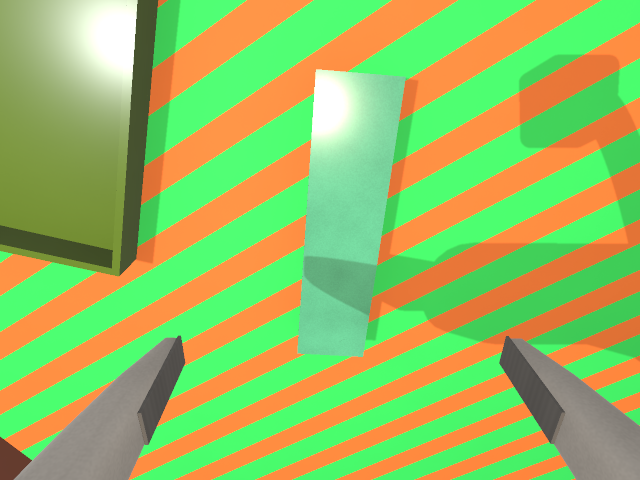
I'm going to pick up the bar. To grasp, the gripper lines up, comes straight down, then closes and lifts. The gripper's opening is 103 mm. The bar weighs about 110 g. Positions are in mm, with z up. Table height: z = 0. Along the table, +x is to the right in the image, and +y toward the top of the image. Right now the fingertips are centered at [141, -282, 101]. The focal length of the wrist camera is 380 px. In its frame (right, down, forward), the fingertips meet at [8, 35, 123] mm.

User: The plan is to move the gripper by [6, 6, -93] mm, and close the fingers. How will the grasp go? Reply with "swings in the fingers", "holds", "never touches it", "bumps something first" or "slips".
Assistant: holds
